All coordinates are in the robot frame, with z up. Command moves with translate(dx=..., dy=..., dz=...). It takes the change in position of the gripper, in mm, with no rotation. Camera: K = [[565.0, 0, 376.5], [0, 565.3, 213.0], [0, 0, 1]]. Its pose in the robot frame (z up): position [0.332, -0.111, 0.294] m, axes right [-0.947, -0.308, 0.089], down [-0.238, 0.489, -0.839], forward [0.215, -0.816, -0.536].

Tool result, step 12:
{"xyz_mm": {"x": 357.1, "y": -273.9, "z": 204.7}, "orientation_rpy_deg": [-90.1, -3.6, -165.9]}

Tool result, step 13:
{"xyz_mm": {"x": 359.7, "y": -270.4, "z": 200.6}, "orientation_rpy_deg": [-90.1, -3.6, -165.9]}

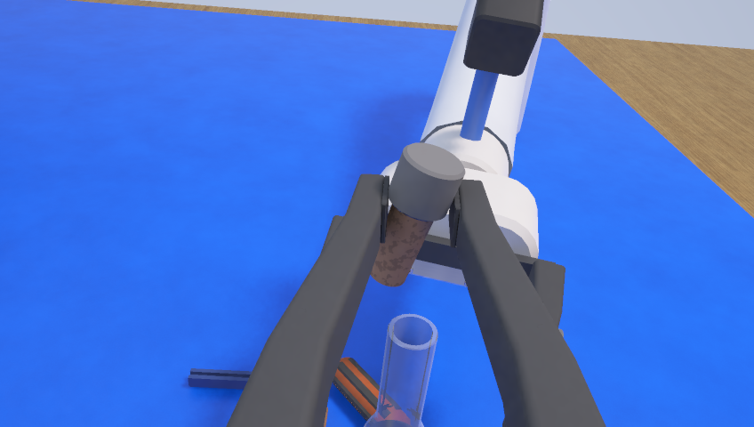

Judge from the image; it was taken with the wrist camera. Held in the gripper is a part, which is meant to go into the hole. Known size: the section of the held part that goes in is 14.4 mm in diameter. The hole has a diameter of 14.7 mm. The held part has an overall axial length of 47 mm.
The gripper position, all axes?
{"x": 359.7, "y": -270.4, "z": 200.6}
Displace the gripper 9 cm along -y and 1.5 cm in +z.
translate(dx=0.0, dy=-90.0, dz=15.0)
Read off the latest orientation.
[-90.1, -3.6, -165.9]
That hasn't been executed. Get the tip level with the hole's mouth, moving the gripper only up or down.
translate(dx=0.0, dy=0.0, dz=-23.1)
